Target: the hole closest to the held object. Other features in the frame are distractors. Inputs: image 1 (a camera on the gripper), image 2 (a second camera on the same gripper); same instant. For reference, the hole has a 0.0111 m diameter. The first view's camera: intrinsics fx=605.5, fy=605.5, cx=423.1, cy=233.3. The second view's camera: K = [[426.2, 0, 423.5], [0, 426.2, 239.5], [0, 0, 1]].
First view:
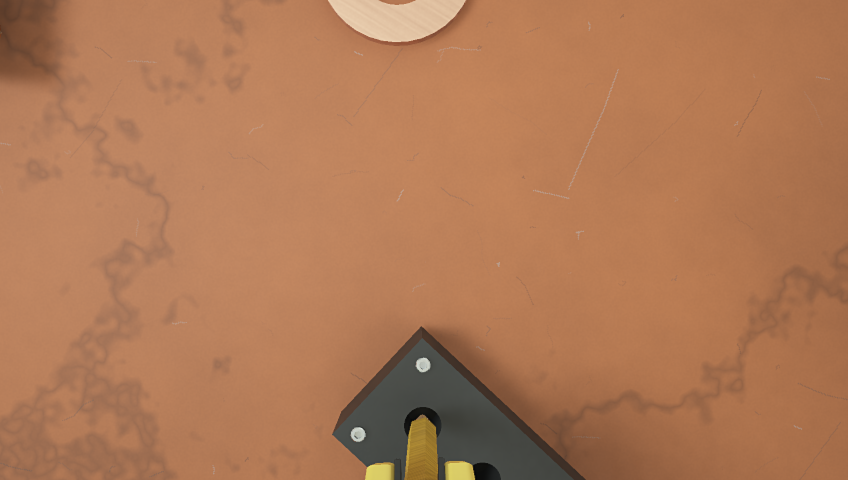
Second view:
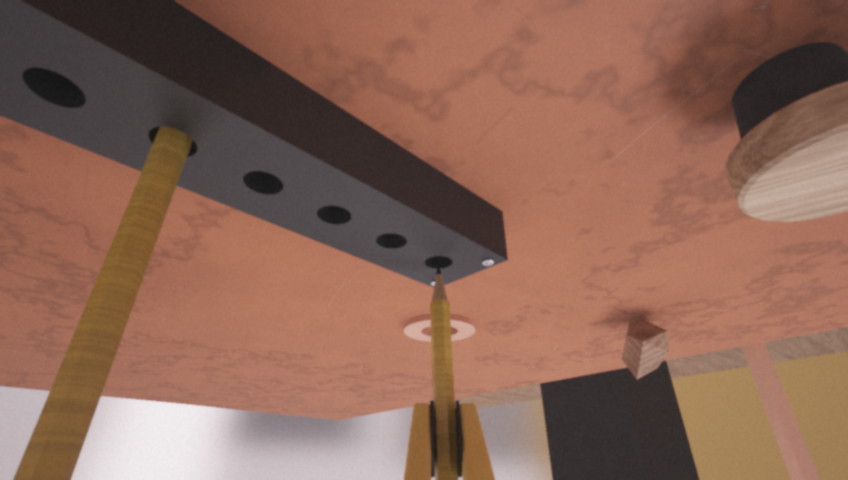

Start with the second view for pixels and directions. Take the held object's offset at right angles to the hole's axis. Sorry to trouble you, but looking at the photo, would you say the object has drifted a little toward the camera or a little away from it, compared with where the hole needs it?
away

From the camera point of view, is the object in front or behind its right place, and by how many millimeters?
Behind, 3.2 mm
